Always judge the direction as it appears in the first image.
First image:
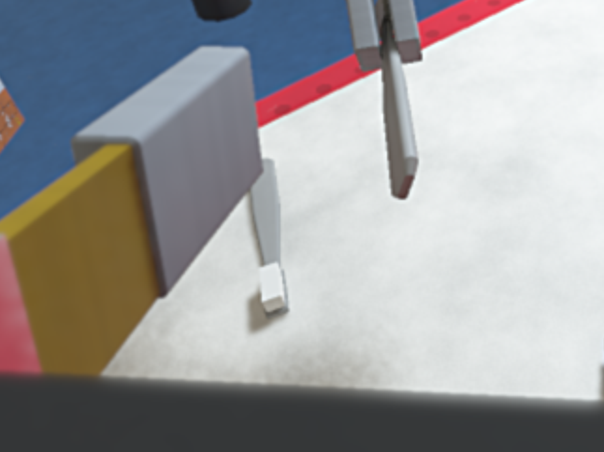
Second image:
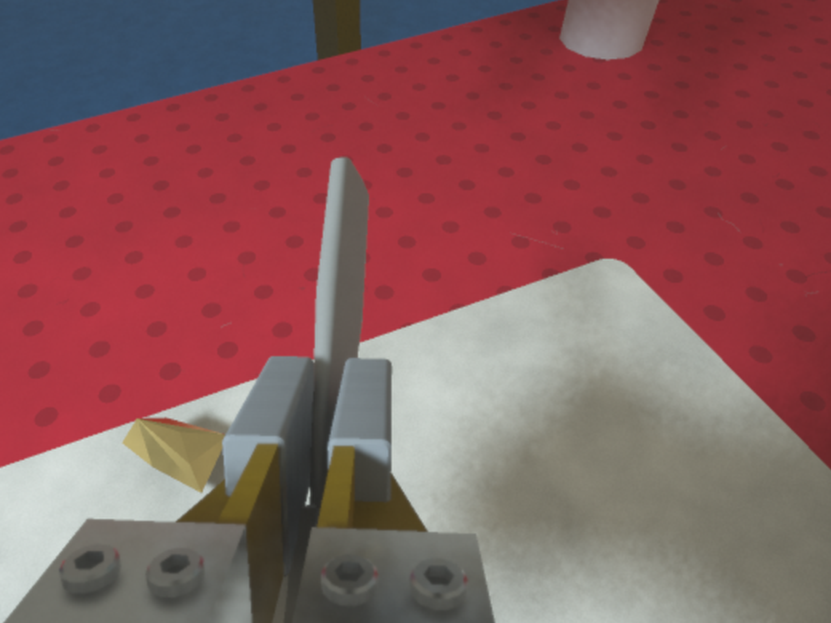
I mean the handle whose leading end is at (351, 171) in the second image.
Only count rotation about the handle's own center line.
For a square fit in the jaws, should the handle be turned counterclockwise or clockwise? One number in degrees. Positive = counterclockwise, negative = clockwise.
+24.9
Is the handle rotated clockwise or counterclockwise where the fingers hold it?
Clockwise
